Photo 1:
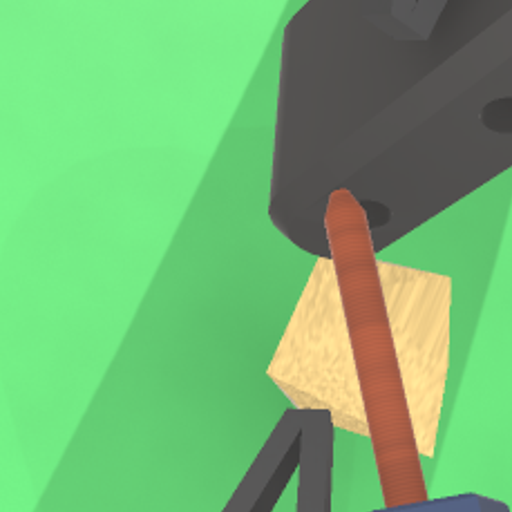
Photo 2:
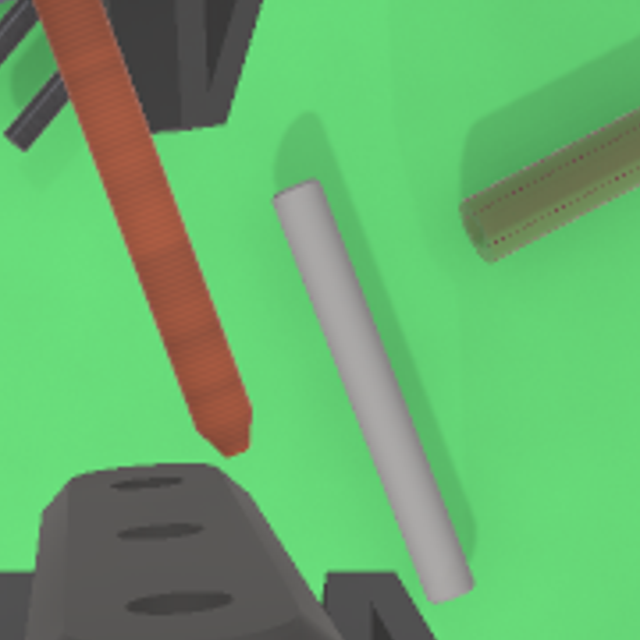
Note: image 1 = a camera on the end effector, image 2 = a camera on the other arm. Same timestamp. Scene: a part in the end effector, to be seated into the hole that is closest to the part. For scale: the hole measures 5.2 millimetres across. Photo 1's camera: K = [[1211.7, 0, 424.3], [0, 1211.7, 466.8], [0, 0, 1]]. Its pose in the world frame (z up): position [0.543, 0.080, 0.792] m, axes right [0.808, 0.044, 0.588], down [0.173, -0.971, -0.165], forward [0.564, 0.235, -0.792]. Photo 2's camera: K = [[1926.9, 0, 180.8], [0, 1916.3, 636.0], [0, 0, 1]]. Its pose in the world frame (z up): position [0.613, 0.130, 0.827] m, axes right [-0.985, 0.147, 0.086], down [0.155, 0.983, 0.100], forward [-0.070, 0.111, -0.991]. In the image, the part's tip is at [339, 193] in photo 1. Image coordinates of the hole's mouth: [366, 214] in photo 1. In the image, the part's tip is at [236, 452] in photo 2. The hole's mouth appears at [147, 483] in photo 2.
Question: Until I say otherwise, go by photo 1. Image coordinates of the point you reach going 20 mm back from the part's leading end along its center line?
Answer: [381, 387]
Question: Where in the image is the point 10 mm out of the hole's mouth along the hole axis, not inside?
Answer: [362, 300]
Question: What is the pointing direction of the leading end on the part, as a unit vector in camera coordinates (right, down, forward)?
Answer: [-0.21, -0.96, 0.20]
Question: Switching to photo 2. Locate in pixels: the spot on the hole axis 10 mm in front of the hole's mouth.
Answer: [134, 338]
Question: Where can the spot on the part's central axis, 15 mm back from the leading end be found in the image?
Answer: [156, 240]
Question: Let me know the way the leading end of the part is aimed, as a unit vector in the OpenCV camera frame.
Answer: [0.35, 0.90, 0.24]
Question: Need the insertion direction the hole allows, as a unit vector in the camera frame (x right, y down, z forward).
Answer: [0.08, 0.97, 0.21]
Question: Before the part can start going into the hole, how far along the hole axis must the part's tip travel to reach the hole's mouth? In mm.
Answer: 2.1 mm
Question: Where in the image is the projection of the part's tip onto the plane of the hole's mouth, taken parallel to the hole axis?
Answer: [239, 483]
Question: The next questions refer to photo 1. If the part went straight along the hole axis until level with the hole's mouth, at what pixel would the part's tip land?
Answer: [340, 175]
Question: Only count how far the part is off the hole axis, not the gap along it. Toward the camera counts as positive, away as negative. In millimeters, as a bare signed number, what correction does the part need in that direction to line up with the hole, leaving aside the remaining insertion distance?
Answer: -6.7
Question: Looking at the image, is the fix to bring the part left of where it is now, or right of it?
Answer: The fix is to bring it right.
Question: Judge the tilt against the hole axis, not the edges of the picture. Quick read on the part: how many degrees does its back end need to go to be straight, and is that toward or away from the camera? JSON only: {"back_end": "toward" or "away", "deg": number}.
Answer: {"back_end": "toward", "deg": 7.7}
